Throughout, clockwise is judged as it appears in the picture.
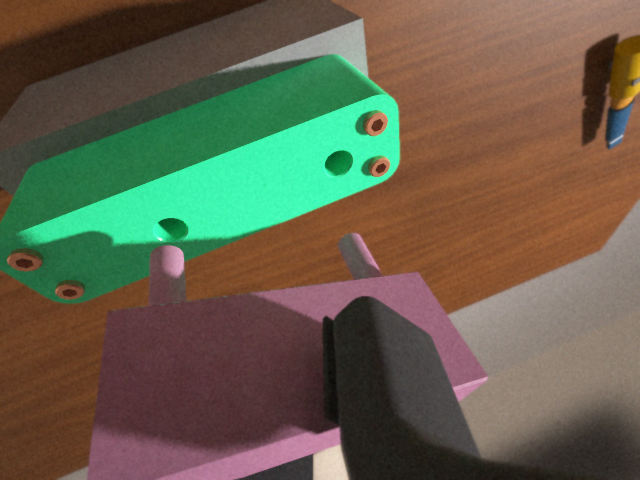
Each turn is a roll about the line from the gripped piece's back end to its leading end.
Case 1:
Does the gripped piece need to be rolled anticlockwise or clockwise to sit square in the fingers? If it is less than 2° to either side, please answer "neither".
clockwise

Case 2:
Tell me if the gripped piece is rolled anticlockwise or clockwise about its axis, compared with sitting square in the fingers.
anticlockwise
